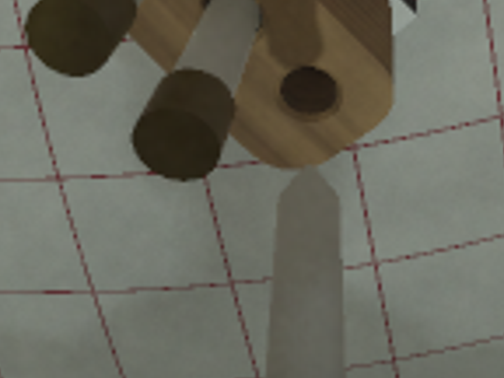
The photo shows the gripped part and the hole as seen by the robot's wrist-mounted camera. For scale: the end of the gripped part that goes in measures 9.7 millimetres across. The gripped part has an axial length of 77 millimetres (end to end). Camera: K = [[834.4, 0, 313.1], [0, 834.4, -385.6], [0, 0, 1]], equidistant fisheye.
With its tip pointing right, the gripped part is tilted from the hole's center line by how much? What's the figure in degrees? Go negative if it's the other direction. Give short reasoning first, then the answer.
Tip at (309, 170)
30 mm back along its center line: (306, 300)
If it were straight, that would be at (291, 285)
The difference has a component of 18.3 px right
At about 7.55 px/mm, that's 18.3 / 7.55 = 2.4 mm
Its rear end leans asin(2.4 / 30) = 5° that way, so its tip points left
Answer: -5
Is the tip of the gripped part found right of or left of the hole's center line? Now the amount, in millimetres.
Right, 2.2 mm
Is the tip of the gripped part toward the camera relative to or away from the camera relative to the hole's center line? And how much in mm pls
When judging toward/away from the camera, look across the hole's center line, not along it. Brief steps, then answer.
Tip at (309, 170), hole at (308, 93)
Gap along the axis ≈ 15.4 mm
Pushed straight in, it lands at (316, 124)
Its miss has a component of 29.7 px away from the camera
Scale that way ≈ 4.59 px/mm
Offset = 29.7 / 4.59 = 6.5 mm
Answer: Away, 6.5 mm
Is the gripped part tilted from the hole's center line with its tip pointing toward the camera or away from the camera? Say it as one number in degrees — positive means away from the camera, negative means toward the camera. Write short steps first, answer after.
Tip at (309, 170)
30 mm back along its center line: (306, 300)
If it were straight, that would be at (291, 285)
The difference has a component of 13.5 px away from the camera
At about 4.97 px/mm, that's 13.5 / 4.97 = 2.7 mm
Its rear end leans asin(2.7 / 30) = 5° that way, so its tip points toward the camera
Answer: -5
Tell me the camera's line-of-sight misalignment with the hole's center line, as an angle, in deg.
29°
